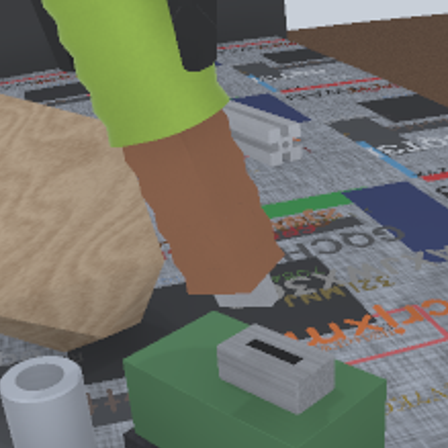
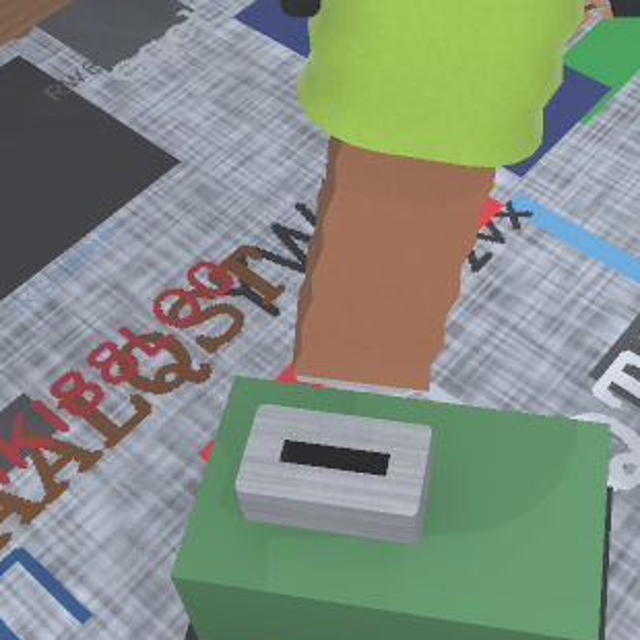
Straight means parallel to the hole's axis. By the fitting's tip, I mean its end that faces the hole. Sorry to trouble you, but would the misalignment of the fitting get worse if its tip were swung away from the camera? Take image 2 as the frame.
No
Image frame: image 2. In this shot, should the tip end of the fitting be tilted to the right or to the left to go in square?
It should be tilted to the right.
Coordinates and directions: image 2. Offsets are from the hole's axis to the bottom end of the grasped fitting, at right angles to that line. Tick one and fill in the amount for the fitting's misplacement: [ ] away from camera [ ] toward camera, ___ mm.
Away from camera, 3 mm
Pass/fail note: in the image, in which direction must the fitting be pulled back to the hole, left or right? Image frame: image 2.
Left
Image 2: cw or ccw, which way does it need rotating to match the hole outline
cw
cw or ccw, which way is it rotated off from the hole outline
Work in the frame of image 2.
ccw
